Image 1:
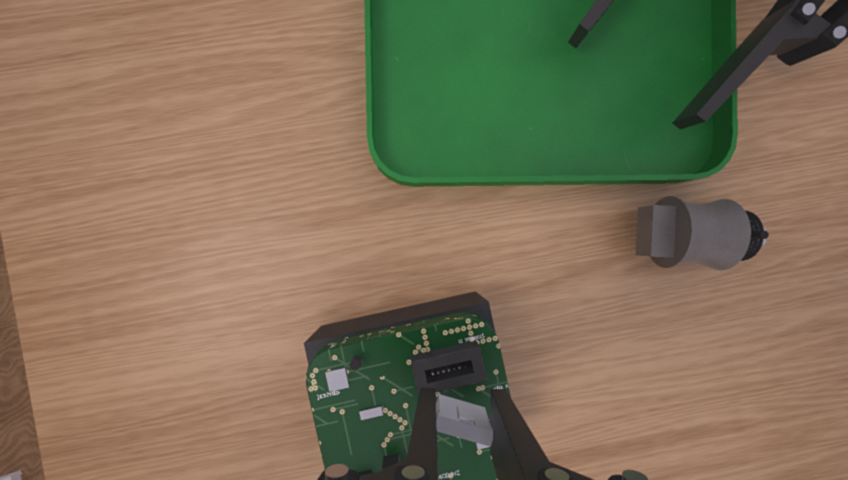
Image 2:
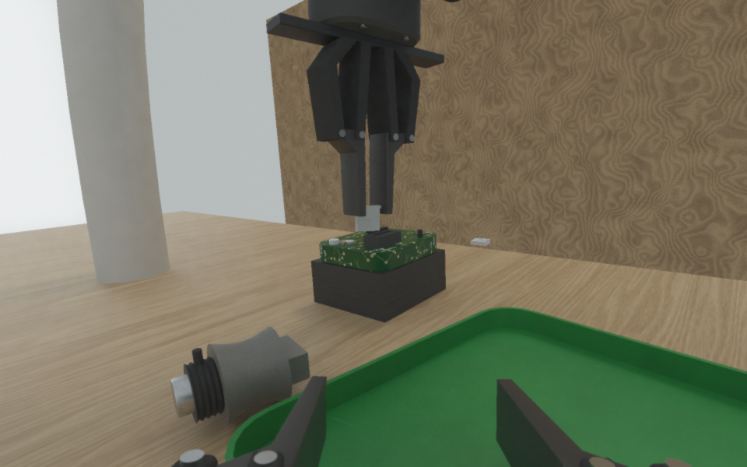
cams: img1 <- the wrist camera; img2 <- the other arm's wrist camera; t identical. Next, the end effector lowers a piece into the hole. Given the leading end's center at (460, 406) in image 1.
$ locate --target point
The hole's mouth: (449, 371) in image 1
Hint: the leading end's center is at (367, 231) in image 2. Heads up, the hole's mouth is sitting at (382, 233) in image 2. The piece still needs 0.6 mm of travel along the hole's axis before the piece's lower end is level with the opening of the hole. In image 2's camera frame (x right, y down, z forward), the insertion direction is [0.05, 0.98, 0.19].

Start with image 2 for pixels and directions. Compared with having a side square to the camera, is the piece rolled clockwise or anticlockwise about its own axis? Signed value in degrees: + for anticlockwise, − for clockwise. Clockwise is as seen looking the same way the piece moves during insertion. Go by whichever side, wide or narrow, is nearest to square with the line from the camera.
21

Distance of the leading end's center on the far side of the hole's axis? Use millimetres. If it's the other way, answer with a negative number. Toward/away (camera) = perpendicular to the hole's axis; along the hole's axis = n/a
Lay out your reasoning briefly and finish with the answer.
Image 2: leading end at (367, 231), hole at (382, 233)
Image 1: leading end at (460, 406), hole at (449, 371)
Let g be the gap along the axis, d the offset away from image 2's camera, and s the offset to the right in image 2
s ≈ -10.5 mm
In image 2 it looks 2.0 mm out along the axis: 0.98 g + 0.19 d = 2.0
In image 1 it looks 0.0 mm across the axis (right is positive): -0.81 d - 0.58 s = 0.0
Solving: g = 0.6 mm, d = 7.5 mm
Final answer: 7.5

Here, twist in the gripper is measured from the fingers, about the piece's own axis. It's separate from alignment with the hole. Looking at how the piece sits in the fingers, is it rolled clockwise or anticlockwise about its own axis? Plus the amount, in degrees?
15° clockwise

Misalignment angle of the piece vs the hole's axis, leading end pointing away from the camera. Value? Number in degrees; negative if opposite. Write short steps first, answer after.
If it were straight, the piece would be seen about 80° from end-on
It's seen about 82° from end-on
Its rear end leans 82 - 80 = 2° further from the camera, so its leading end points nearer to the camera
Final answer: -2

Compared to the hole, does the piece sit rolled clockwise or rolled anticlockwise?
clockwise

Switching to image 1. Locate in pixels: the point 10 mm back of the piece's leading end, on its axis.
(462, 419)

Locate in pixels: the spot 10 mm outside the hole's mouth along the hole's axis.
(452, 381)

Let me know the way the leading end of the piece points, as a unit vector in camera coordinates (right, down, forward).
[0.02, -0.01, 1.00]

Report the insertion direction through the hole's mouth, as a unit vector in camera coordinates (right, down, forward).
[-0.04, 0.00, 1.00]

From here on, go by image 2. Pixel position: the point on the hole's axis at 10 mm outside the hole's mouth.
(381, 218)

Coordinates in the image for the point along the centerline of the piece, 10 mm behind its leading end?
(367, 217)

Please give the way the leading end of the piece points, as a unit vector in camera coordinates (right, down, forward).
[0.01, 0.99, 0.15]

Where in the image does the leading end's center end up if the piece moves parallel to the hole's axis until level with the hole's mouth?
(367, 231)

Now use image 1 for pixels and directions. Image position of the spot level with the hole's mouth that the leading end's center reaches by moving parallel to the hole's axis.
(459, 405)
